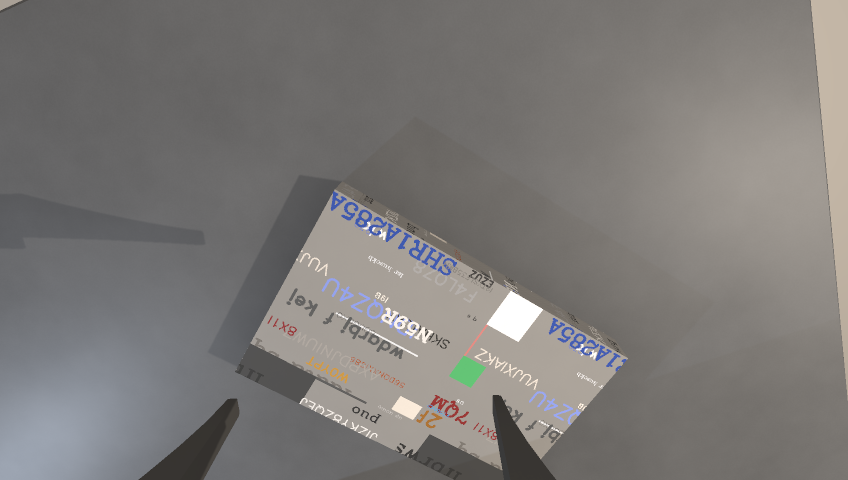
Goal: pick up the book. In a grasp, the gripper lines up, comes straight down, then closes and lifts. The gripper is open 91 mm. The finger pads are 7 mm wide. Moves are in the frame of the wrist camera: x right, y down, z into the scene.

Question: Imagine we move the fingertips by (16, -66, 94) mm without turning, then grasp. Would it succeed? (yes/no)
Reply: no
